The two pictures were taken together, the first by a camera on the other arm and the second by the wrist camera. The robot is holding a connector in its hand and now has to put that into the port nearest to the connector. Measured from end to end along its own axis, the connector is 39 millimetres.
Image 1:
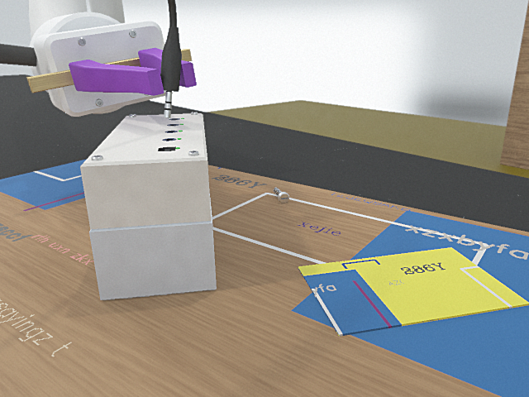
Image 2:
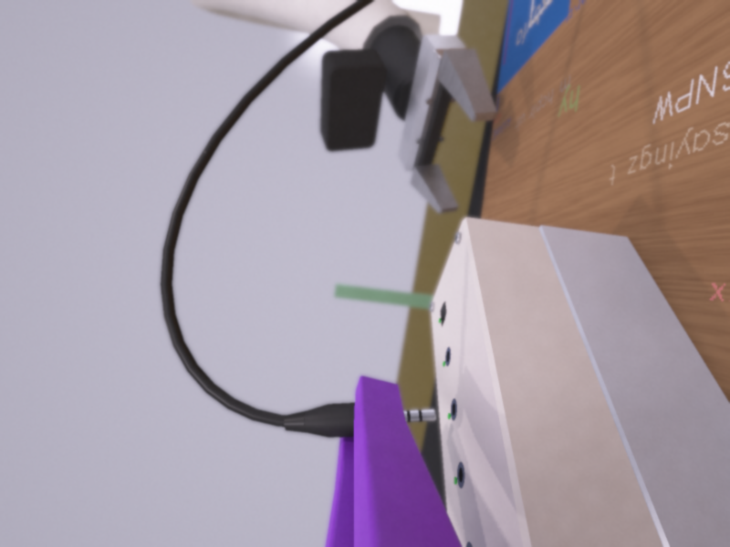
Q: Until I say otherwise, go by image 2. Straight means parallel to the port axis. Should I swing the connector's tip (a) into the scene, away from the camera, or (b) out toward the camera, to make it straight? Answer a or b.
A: a

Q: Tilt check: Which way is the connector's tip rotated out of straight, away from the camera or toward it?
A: The tip is rotated 6° toward the camera.

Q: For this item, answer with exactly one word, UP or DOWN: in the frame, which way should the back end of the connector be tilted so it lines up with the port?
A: UP

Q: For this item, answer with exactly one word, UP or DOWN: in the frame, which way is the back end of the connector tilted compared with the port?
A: DOWN

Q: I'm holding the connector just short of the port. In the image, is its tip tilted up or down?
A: Up

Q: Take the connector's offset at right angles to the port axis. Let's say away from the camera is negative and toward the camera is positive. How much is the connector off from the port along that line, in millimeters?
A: +3 mm

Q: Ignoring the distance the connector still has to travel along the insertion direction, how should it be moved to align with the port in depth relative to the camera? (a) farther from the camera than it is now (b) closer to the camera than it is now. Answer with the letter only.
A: a

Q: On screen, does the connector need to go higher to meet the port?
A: Yes

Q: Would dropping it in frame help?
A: No
